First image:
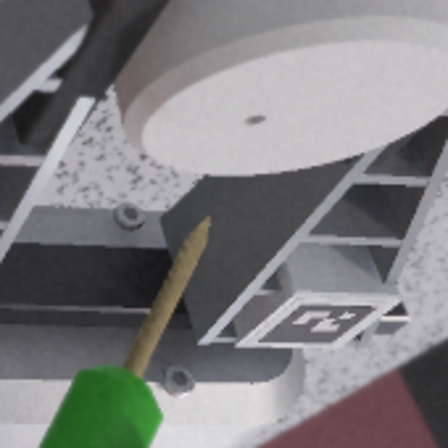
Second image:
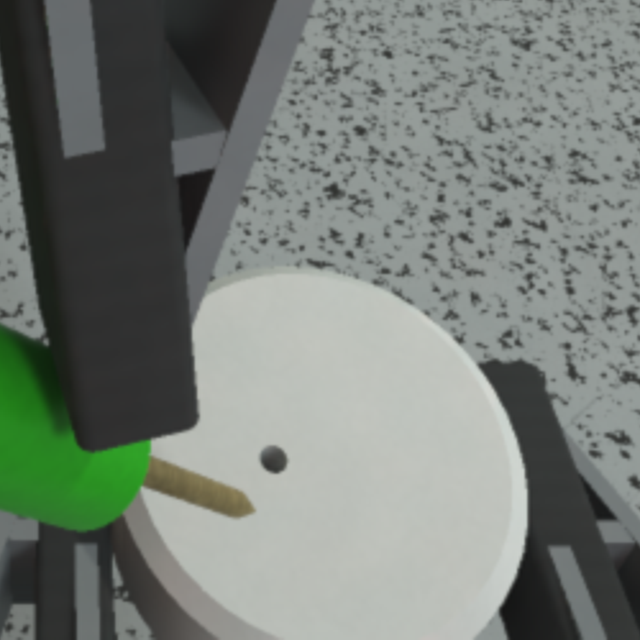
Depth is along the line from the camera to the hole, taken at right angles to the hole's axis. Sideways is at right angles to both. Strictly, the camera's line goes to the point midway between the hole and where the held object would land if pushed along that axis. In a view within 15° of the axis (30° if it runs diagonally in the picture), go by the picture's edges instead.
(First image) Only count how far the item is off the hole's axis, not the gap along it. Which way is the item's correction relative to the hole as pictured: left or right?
Right
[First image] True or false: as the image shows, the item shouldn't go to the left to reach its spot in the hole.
True
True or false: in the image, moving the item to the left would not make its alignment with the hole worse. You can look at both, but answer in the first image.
False
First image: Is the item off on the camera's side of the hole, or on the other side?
the other side
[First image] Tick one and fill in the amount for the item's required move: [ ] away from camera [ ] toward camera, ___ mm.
Toward camera, 4 mm
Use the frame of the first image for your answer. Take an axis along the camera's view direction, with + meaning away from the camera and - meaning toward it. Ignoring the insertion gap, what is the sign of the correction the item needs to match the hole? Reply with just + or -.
-
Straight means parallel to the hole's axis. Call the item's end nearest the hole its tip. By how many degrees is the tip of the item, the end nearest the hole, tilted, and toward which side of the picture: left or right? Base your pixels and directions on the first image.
32° to the right
